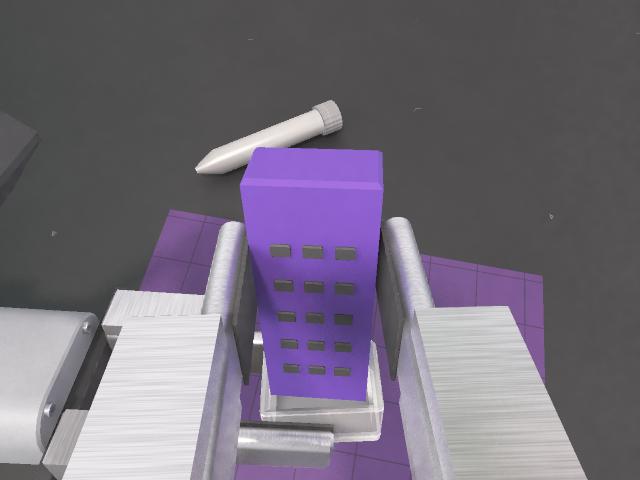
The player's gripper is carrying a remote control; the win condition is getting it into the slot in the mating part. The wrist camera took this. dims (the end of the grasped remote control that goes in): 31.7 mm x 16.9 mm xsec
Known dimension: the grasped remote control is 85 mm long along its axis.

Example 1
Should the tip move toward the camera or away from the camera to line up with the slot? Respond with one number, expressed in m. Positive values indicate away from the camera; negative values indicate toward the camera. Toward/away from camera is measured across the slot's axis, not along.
0.007

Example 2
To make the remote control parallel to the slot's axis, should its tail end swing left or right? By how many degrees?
left, 1 deg

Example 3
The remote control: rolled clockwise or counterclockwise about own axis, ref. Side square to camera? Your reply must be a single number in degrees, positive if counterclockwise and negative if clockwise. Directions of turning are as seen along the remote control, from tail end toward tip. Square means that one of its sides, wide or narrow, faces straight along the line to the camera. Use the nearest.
-6

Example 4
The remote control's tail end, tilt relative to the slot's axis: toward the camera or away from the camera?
away

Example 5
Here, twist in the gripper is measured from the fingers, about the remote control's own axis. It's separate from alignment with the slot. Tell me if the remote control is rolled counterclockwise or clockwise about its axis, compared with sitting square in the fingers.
clockwise

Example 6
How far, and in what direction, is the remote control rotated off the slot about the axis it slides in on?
6 degrees clockwise

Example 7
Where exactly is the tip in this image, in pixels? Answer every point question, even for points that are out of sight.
(320, 378)

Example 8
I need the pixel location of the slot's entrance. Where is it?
(320, 375)

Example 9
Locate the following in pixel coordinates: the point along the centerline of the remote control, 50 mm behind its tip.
(317, 273)

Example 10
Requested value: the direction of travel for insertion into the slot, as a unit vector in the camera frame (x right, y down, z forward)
[0.03, 0.71, 0.71]

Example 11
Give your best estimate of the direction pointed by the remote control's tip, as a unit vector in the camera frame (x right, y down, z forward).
[0.01, 0.77, 0.64]

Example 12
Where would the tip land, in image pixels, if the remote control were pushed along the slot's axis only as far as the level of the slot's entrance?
(321, 394)

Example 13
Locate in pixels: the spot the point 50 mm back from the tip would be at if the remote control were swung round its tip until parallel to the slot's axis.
(313, 286)
